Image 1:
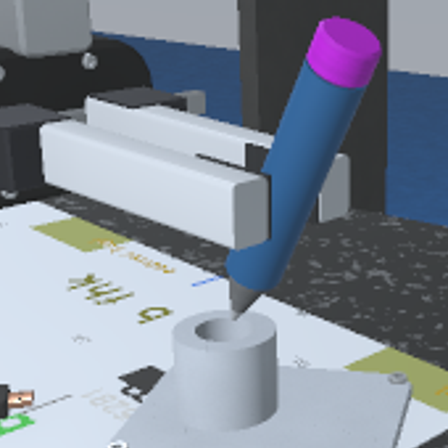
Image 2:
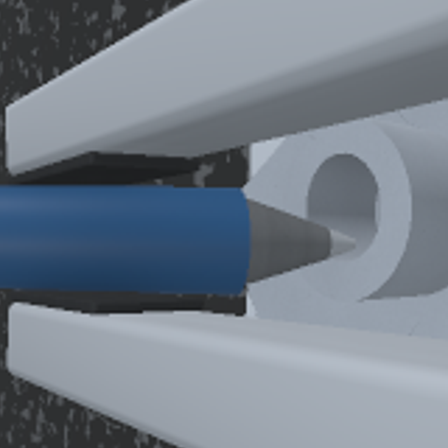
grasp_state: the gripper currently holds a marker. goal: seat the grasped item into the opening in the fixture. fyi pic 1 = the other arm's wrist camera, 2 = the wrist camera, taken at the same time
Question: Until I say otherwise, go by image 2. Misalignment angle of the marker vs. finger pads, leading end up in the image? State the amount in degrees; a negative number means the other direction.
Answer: -1
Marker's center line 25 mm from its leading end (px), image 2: (220, 241)

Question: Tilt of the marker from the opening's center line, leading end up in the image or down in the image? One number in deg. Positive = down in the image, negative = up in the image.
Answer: 0

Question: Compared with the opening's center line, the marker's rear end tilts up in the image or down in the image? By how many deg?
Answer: 0°
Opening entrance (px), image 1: (224, 329)

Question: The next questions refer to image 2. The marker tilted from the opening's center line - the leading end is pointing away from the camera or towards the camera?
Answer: Towards

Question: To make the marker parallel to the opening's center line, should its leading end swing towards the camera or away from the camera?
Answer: Away
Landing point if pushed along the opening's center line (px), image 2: (355, 244)
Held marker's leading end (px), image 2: (353, 244)

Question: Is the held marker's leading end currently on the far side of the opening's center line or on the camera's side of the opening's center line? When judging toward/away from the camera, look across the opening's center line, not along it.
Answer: Camera's side

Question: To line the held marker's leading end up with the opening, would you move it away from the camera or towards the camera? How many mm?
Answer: 3.4 mm away
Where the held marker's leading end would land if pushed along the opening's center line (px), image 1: (233, 320)
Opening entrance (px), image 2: (342, 207)
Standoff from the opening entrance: 0.6 mm
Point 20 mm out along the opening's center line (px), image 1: (222, 268)

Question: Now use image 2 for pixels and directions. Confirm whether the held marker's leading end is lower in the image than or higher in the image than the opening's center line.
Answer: Lower

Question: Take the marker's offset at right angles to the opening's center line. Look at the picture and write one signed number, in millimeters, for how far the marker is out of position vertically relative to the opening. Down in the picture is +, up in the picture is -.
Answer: +5.9 mm
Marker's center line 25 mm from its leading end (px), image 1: (256, 262)
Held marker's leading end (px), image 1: (233, 319)
